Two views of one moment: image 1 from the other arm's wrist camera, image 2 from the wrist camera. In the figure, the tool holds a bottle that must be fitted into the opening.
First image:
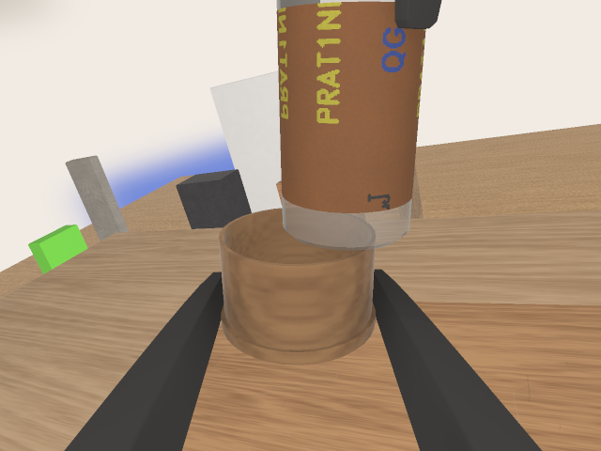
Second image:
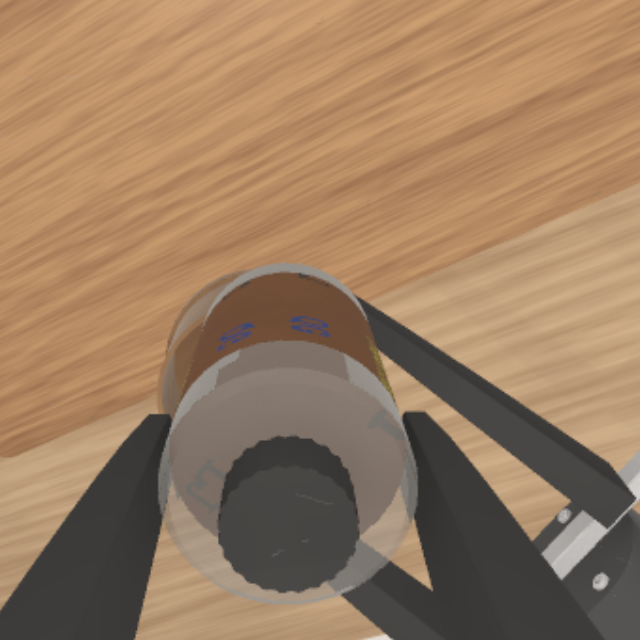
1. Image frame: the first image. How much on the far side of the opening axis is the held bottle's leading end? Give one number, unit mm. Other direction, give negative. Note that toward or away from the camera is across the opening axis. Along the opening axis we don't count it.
4.4
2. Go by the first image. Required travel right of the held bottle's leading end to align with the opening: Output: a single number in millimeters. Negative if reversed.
-17.4
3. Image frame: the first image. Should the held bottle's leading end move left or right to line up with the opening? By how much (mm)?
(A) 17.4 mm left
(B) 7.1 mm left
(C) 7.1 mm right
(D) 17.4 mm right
A
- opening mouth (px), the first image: (297, 231)
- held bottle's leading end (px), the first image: (345, 227)
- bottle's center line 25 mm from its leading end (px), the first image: (347, 160)
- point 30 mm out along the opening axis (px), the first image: (296, 148)
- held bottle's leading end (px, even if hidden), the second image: (286, 344)
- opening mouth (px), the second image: (257, 399)
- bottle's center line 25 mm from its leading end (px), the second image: (286, 374)
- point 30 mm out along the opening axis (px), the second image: (253, 442)
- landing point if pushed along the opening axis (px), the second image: (286, 343)
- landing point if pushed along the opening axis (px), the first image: (345, 227)
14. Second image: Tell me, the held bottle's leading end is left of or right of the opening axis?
right
